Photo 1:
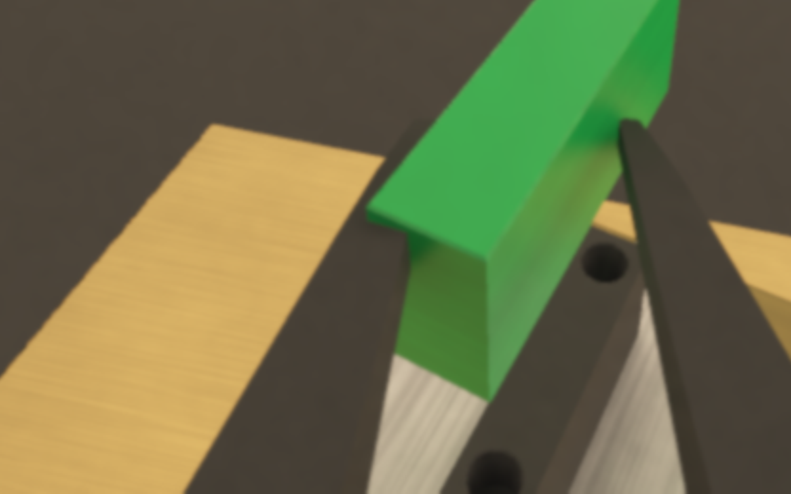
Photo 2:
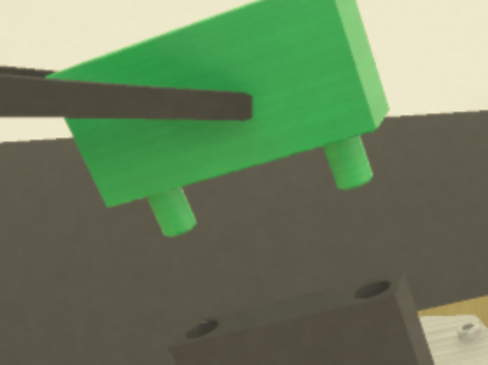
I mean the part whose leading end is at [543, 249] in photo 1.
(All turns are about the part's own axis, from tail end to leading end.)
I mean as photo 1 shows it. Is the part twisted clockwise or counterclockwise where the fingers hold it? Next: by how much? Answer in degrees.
clockwise, 27°
